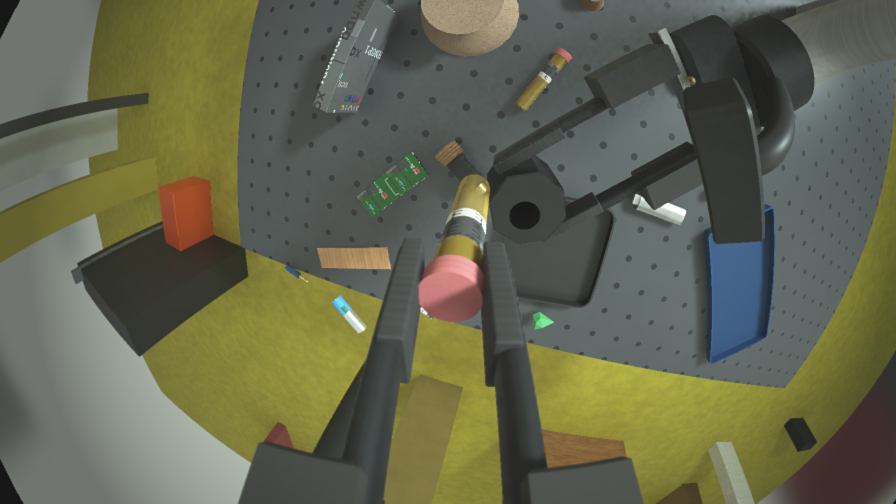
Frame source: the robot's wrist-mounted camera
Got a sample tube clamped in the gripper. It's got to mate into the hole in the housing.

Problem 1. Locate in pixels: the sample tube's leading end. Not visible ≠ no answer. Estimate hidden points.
[474, 188]
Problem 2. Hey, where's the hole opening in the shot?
[524, 215]
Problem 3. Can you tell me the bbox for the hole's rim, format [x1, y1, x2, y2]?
[509, 201, 540, 229]
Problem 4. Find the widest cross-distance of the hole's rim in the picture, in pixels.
31
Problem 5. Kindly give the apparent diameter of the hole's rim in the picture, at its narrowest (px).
28
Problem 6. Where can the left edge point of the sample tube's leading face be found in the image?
[461, 189]
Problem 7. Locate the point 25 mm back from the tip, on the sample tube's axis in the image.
[469, 209]
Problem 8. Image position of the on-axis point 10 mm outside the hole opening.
[527, 224]
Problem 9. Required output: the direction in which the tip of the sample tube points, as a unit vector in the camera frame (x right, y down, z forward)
[0.13, -0.53, 0.84]
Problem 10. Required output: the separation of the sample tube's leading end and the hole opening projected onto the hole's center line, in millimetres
0.6
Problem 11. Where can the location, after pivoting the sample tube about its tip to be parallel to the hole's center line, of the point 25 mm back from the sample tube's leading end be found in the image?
[473, 209]
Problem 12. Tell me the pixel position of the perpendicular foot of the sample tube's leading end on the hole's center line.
[525, 216]
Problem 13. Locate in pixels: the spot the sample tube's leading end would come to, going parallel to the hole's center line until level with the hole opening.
[474, 187]
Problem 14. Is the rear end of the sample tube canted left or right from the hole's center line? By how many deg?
4° left
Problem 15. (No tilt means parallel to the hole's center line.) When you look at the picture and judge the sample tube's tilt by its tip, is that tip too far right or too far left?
The tip is too far right.
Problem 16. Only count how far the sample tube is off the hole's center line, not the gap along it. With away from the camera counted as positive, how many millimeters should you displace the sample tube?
18.8 mm
